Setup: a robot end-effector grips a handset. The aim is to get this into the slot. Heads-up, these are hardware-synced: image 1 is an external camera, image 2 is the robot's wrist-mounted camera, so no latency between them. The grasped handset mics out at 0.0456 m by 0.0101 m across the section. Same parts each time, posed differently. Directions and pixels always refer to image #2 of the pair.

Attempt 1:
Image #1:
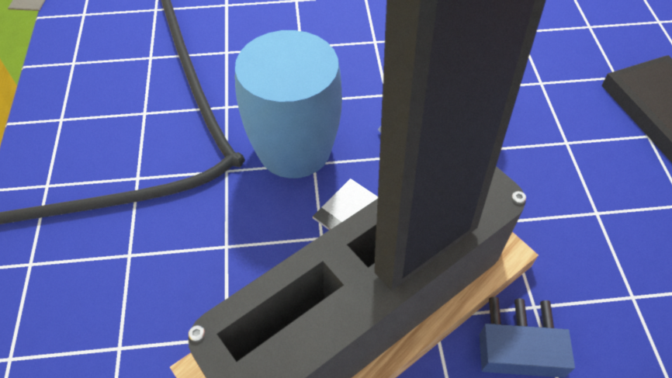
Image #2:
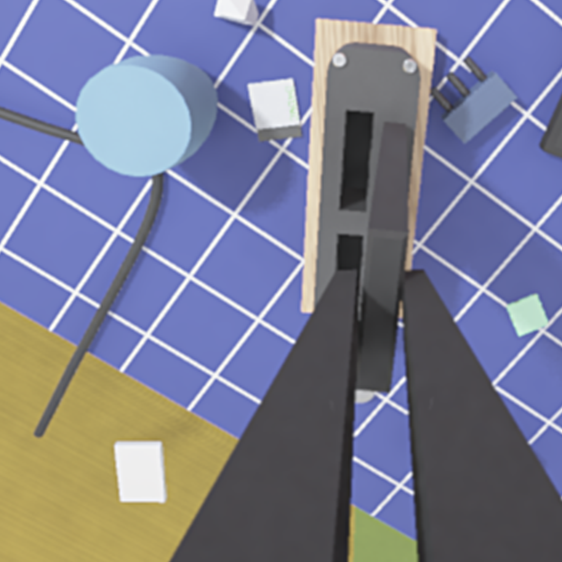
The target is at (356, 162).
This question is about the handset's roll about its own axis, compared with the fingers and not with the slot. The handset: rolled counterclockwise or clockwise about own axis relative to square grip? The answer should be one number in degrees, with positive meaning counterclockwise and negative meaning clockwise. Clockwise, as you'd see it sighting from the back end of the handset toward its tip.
-6

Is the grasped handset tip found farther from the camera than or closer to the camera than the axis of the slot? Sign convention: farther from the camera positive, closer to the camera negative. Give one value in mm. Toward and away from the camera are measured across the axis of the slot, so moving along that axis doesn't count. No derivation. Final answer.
3

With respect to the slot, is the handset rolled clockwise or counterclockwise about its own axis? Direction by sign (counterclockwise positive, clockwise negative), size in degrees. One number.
-1
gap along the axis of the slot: 1 mm

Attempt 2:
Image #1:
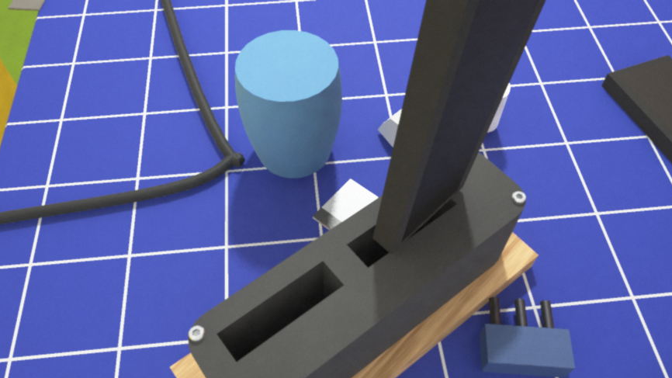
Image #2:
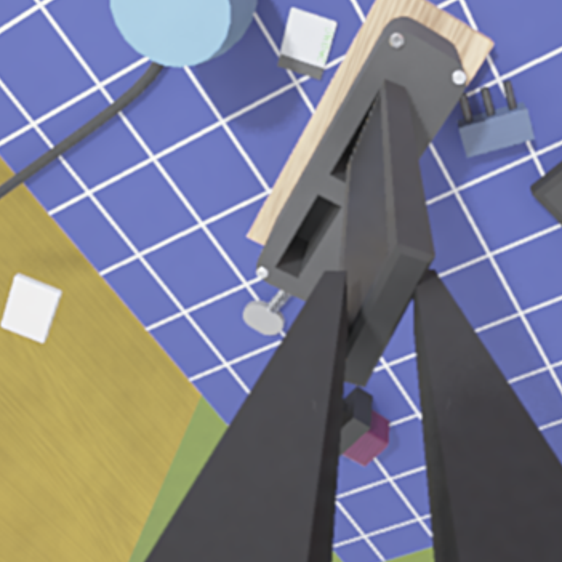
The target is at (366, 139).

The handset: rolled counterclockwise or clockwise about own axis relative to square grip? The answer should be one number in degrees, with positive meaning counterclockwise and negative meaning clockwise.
-23

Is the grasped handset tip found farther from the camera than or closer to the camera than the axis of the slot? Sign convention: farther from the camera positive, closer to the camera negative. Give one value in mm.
-7

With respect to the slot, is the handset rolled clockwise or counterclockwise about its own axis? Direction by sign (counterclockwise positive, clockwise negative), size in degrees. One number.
7
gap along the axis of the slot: 1 mm

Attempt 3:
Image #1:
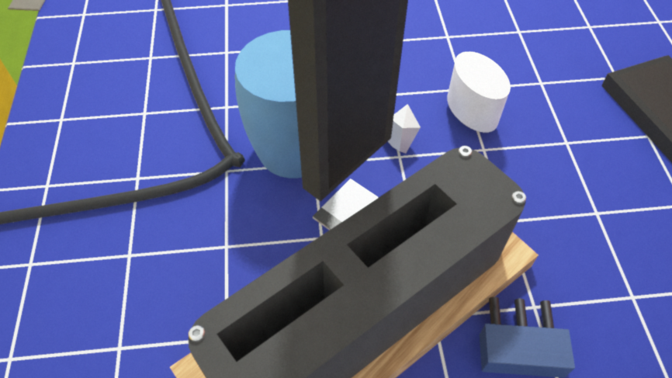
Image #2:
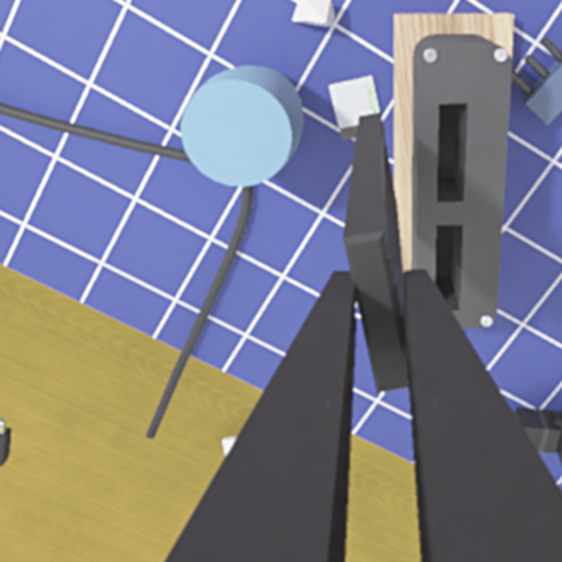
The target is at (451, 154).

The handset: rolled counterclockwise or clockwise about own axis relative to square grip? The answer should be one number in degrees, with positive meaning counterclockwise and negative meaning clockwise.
10

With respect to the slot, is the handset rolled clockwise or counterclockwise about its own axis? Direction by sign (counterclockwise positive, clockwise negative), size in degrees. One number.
10
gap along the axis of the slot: 5 mm
